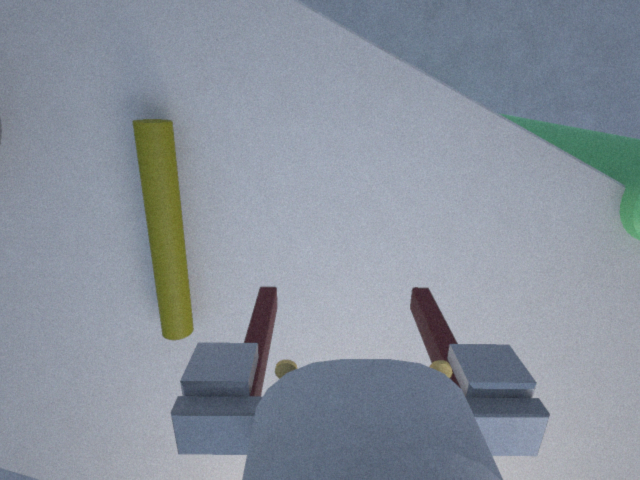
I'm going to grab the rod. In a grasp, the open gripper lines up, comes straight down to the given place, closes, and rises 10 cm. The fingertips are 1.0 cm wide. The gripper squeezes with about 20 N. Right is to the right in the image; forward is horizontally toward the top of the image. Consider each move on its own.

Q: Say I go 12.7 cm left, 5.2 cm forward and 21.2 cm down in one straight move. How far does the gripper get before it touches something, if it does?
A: About 22.0 cm

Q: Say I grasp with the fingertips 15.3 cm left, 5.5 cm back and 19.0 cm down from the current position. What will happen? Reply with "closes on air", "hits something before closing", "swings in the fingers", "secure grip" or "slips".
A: slips

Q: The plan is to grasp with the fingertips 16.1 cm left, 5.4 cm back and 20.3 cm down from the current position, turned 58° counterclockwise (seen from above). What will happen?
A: A finger hits the rod on the way in.

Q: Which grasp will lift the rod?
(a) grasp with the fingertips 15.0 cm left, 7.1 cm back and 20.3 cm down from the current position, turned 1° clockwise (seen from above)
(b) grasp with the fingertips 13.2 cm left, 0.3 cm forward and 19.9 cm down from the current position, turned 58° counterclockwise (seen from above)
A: (a)

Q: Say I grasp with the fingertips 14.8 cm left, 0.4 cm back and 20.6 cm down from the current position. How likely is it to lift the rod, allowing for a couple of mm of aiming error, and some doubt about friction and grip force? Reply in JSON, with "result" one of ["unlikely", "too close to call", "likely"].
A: {"result": "likely"}
